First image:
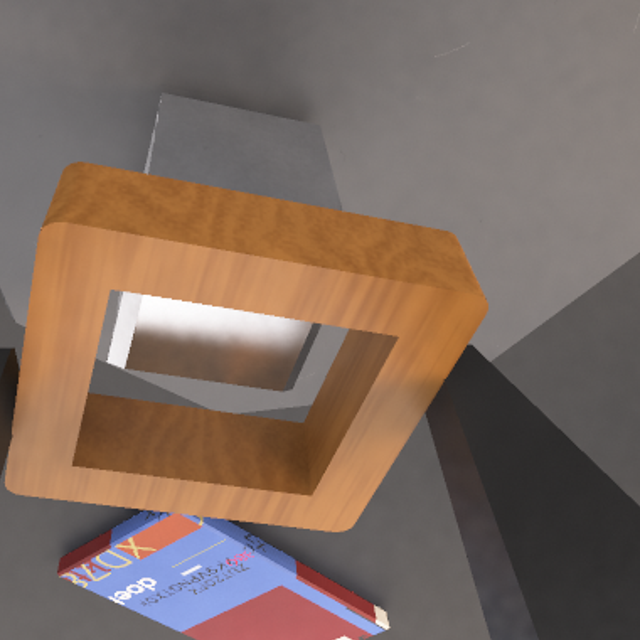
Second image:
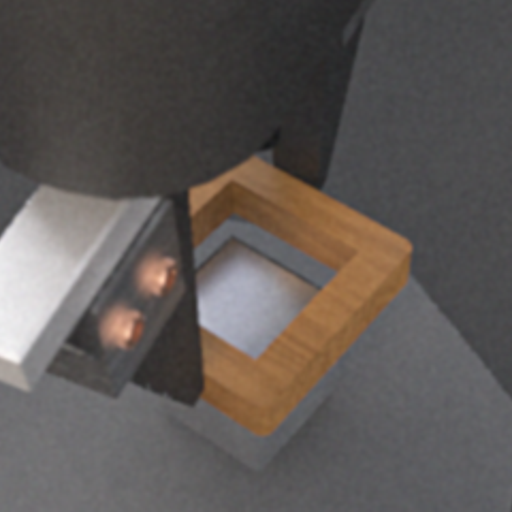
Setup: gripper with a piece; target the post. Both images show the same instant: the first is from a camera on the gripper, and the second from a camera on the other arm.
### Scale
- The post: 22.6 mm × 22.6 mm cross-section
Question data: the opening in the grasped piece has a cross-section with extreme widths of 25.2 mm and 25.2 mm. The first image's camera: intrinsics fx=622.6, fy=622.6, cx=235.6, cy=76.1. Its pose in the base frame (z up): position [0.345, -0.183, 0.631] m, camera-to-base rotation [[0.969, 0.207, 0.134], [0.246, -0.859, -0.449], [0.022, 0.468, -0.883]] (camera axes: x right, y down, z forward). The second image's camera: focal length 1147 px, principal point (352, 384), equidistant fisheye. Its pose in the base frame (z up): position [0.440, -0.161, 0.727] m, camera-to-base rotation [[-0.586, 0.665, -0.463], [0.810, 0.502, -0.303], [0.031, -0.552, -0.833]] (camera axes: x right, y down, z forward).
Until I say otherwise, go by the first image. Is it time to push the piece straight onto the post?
Yes. It's lined up and straight, so push it straight on.
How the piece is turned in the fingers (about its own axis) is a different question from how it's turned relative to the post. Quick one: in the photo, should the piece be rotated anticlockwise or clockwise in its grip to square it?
It should be rotated anticlockwise in its grip.
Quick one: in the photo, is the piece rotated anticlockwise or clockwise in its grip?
It's rotated clockwise in its grip.
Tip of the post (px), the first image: (224, 325)
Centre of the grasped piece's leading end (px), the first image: (223, 334)
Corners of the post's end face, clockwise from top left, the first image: (155, 247), (332, 278), (282, 391), (124, 368)
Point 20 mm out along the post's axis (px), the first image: (225, 532)
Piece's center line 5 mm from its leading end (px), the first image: (223, 377)
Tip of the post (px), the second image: (240, 301)
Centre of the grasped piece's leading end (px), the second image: (245, 296)
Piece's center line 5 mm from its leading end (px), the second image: (243, 276)
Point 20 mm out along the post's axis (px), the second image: (234, 217)
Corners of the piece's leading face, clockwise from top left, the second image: (76, 316), (229, 175), (412, 277), (264, 441)
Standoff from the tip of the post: 1.8 mm
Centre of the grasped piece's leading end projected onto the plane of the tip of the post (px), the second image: (245, 303)
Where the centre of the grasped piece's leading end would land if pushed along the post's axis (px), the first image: (223, 320)
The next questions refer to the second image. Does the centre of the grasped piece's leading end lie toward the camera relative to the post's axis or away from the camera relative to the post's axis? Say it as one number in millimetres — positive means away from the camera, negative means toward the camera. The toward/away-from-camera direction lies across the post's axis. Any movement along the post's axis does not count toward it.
-0.4
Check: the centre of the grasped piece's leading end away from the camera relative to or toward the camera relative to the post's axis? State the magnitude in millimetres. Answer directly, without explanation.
0.4 mm toward
